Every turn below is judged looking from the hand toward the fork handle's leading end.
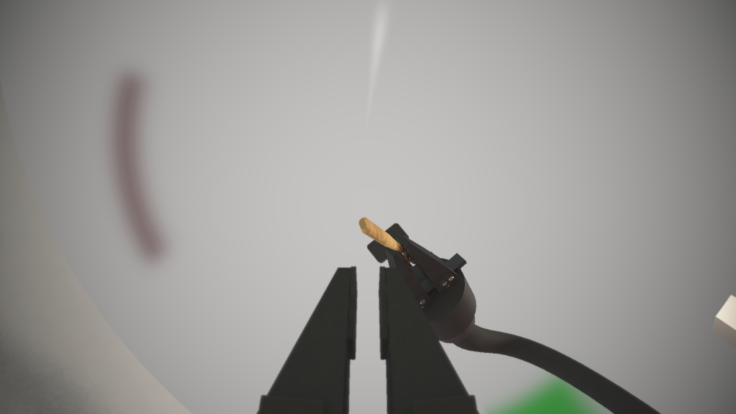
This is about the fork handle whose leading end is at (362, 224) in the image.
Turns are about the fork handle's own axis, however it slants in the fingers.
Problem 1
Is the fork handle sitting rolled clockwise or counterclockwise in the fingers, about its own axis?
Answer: Counterclockwise
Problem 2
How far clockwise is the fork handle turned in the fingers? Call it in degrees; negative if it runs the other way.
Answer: -16.2
